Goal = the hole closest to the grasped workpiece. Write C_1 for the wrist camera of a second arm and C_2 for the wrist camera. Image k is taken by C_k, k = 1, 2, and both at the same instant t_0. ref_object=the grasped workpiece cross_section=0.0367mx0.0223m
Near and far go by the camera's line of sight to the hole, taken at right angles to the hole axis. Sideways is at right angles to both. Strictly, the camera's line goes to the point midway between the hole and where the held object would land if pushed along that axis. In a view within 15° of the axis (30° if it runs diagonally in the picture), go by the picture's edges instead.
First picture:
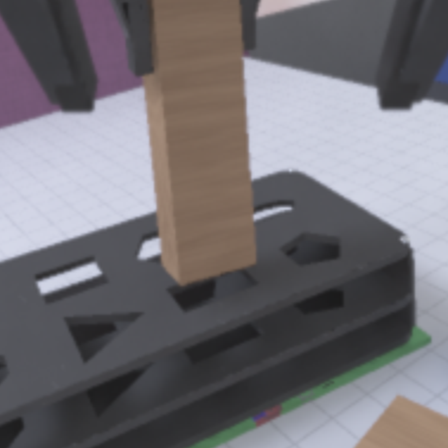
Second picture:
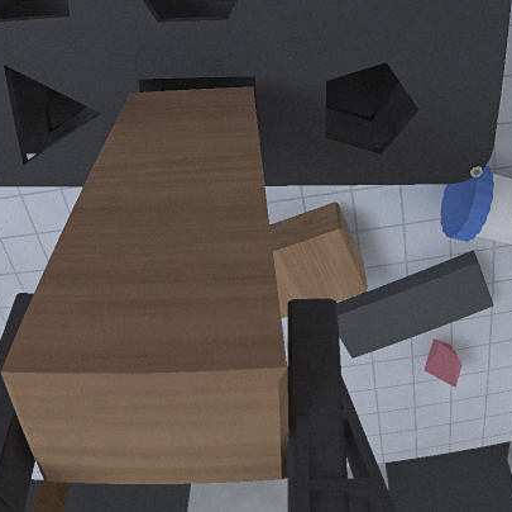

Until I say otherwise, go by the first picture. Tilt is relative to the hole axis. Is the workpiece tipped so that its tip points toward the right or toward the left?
Its tip points toward the left.
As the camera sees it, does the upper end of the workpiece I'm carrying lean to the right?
Yes
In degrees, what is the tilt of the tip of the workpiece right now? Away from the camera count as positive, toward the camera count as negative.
-5°
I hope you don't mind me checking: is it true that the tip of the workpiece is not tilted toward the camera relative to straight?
No
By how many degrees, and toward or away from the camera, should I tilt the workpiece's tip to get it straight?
5 degrees, away from the camera.
